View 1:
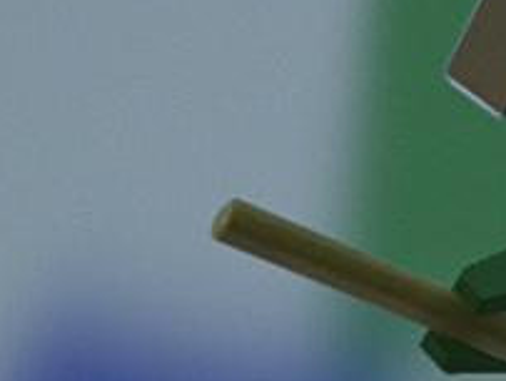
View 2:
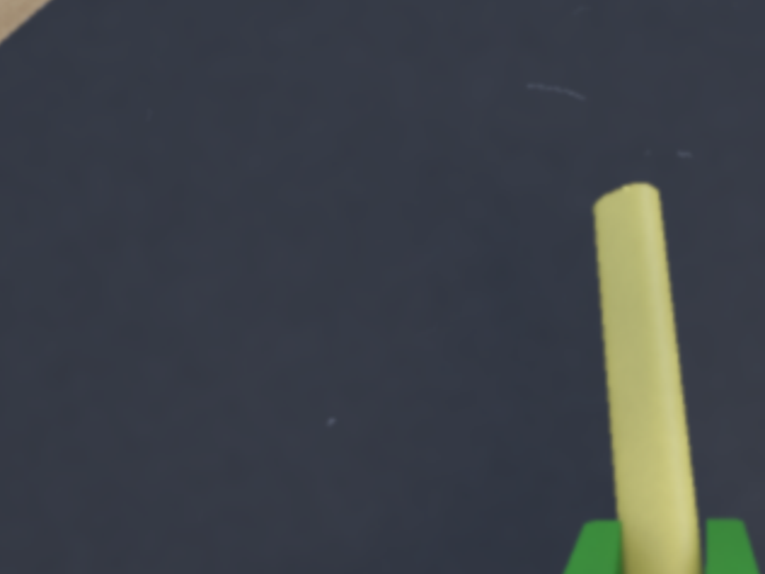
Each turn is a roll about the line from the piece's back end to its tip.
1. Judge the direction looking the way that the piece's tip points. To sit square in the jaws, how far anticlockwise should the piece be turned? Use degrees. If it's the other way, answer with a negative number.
-29
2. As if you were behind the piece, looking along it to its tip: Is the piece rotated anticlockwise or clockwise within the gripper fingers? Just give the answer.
anticlockwise
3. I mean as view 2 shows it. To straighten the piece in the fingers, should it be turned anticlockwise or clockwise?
clockwise
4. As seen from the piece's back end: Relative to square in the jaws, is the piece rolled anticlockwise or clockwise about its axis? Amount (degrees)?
anticlockwise, 29 deg
